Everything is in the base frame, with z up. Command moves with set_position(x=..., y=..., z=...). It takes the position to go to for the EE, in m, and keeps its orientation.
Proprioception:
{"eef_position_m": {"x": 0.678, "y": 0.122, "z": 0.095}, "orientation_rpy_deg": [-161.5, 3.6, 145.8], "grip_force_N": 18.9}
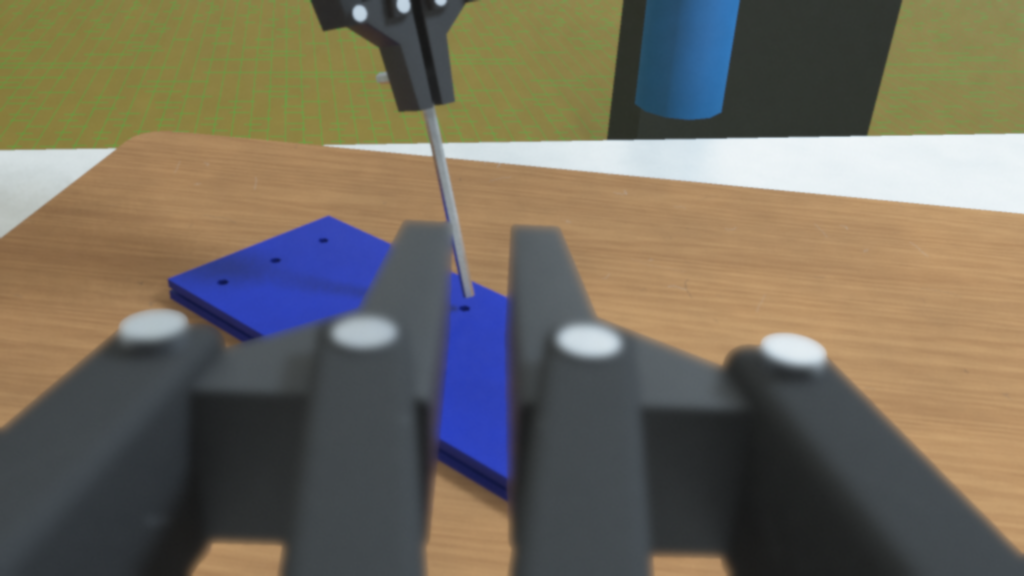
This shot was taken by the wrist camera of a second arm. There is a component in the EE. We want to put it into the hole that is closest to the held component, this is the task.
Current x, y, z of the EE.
{"x": 0.678, "y": 0.122, "z": 0.095}
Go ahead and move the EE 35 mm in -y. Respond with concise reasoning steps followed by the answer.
Now at {"x": 0.678, "y": 0.122, "z": 0.095}
Move by {"x": 0.000, "y": -0.035, "z": 0.000}
x: 0.678 + 0.000 = 0.678
y: 0.122 - 0.035 = 0.087
z: 0.095 + 0.000 = 0.095
Final answer: set_position(x=0.678, y=0.087, z=0.095)
